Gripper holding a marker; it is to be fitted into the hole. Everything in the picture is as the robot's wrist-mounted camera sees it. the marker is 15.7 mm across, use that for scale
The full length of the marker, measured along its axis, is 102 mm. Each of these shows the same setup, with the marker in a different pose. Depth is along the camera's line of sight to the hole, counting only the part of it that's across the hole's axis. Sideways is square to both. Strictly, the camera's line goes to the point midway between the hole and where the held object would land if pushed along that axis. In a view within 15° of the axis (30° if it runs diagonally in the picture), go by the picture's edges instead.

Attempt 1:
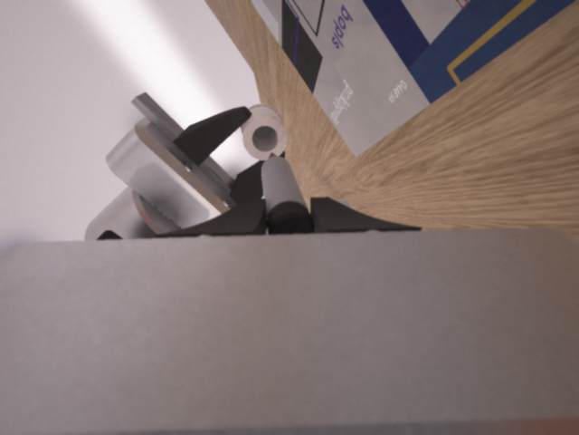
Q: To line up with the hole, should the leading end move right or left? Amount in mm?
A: left, 1.7 mm
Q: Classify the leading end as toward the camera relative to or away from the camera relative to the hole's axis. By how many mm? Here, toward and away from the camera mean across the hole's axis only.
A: away, 8.5 mm
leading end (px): (272, 153)
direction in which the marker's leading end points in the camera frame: [-0.12, -0.45, 0.89]

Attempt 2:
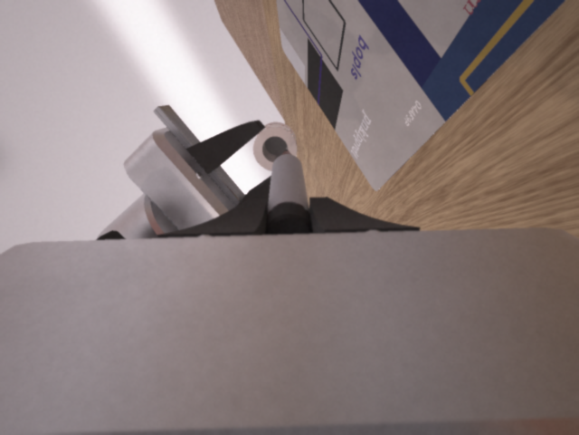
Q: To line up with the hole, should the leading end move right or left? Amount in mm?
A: left, 7.2 mm
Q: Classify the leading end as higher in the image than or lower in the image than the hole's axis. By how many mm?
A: lower, 0.3 mm
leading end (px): (286, 150)
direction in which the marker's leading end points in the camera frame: [-0.02, -0.47, 0.88]

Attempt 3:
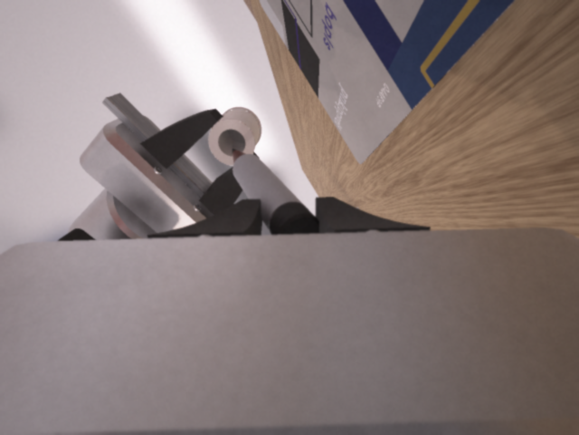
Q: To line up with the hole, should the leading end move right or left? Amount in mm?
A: left, 2.6 mm
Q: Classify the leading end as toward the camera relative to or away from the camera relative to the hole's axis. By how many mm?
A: away, 3.0 mm
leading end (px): (233, 150)
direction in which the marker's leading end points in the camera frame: [-0.37, -0.46, 0.81]

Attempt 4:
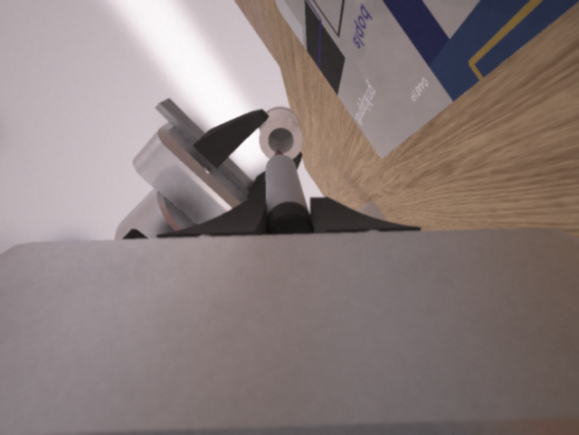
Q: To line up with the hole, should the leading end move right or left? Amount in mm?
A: right, 2.0 mm
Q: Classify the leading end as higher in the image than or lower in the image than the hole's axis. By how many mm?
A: lower, 4.8 mm
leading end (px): (277, 151)
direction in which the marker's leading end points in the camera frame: [-0.07, -0.47, 0.88]
